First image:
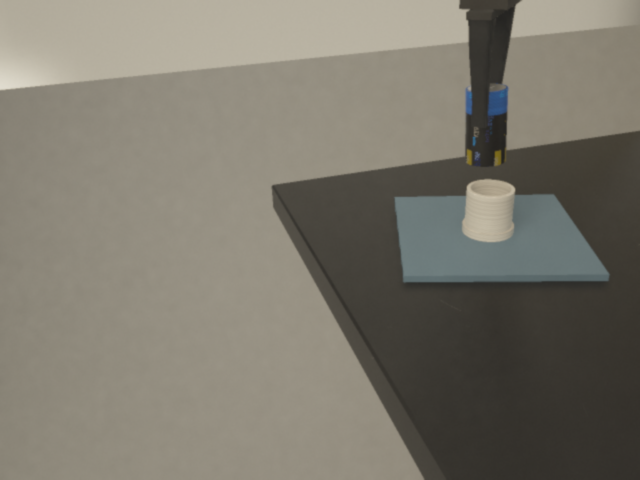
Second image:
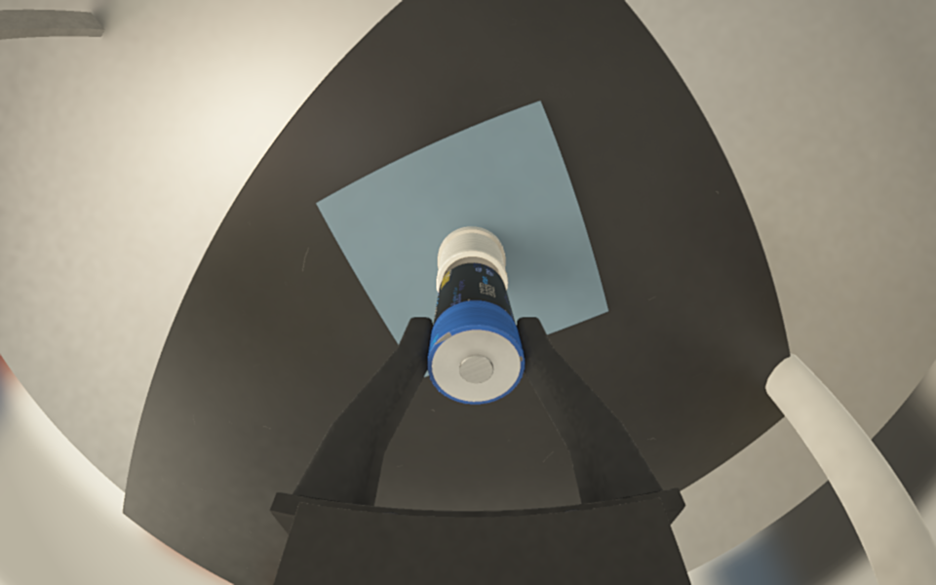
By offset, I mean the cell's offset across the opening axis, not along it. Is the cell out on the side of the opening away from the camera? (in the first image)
Yes
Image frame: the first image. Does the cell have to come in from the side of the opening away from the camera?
Yes
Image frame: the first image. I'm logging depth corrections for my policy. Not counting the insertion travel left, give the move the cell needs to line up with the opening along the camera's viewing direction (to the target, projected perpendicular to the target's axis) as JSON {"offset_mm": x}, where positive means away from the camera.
{"offset_mm": -1.1}
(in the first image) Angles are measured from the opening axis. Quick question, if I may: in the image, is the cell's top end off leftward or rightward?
It is off 3° leftward.
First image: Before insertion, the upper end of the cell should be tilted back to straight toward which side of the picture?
Right
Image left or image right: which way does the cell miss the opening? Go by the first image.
Image left
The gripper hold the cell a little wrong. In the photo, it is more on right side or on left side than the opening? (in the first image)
Left side
